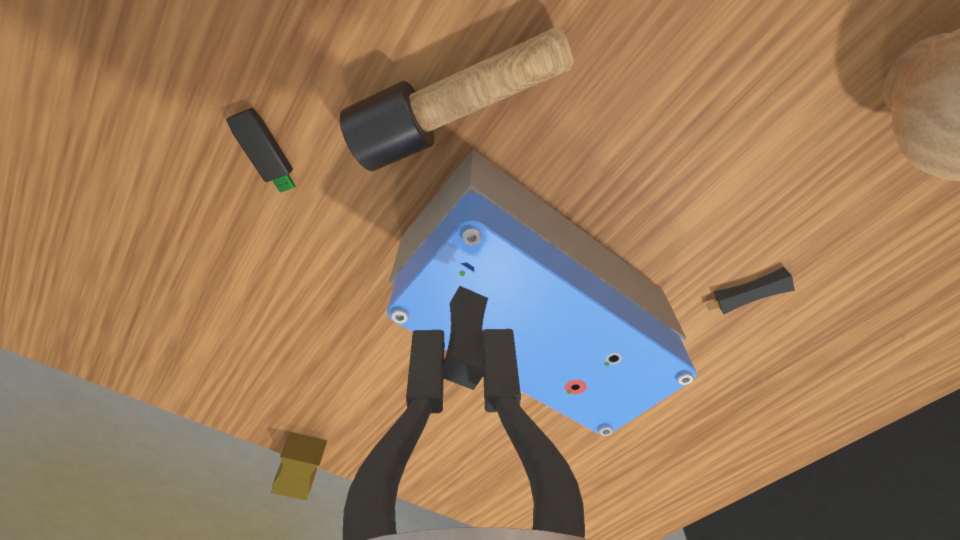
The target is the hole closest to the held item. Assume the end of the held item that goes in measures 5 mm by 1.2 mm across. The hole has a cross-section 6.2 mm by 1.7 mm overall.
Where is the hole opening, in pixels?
(468, 266)
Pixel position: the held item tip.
(469, 291)
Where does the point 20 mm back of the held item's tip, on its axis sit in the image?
(466, 326)
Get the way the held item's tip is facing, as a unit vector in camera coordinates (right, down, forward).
[0.03, -0.51, 0.86]
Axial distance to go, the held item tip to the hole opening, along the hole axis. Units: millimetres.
11.7 mm
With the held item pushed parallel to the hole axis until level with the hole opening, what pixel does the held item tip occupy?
(470, 271)
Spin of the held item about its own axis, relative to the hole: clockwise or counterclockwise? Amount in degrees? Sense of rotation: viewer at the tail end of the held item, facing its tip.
11° counterclockwise
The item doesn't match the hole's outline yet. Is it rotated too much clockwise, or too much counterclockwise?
It's rotated too much counterclockwise.
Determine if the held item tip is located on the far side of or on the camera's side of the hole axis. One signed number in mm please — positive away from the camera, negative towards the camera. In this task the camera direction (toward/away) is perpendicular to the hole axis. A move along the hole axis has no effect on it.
2.1
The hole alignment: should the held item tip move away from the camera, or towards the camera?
Towards
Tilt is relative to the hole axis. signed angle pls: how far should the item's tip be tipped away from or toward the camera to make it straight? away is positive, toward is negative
-5°
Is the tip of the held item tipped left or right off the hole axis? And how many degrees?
1° right
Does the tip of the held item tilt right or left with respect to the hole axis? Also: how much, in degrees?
1° right
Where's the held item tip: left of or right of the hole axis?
Right
